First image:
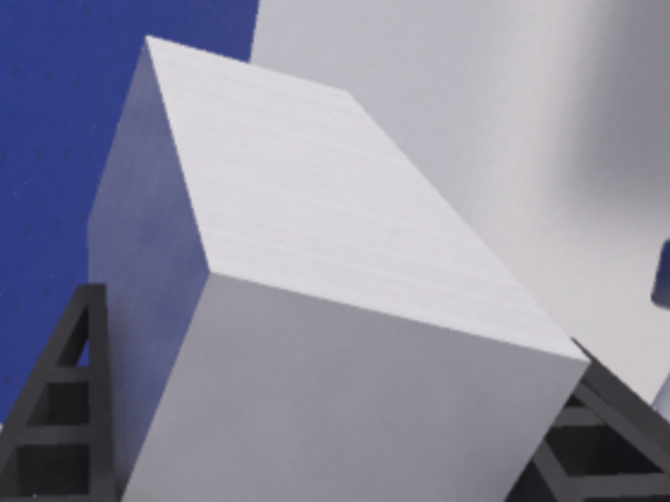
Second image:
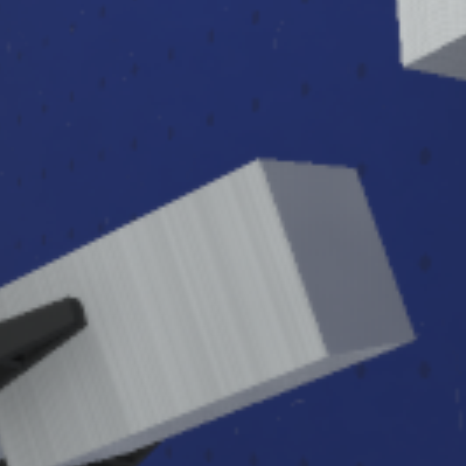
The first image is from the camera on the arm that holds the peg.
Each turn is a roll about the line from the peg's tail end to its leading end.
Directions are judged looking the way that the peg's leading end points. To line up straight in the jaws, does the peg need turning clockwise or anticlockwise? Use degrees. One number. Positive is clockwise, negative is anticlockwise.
-17.1
